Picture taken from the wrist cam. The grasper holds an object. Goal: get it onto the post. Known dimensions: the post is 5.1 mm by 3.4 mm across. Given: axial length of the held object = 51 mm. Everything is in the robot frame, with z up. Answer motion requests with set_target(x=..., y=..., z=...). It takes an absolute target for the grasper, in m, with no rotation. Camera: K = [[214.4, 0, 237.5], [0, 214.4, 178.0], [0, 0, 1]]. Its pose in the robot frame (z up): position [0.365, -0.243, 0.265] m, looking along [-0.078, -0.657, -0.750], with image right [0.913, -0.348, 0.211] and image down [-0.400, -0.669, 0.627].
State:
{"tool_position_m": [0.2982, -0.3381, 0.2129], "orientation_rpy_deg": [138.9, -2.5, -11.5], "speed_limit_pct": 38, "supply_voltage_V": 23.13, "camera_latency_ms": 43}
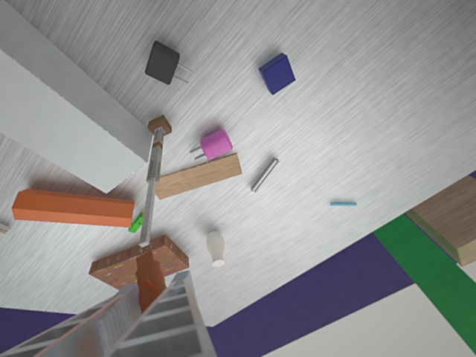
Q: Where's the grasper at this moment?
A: [0.2982, -0.3381, 0.2129]
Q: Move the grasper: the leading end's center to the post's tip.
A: set_target(x=0.2943, y=-0.3392, z=0.2013)
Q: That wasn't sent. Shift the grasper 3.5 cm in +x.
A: set_target(x=0.3332, y=-0.3381, z=0.2129)
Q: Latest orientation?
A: [138.9, -2.5, -11.5]
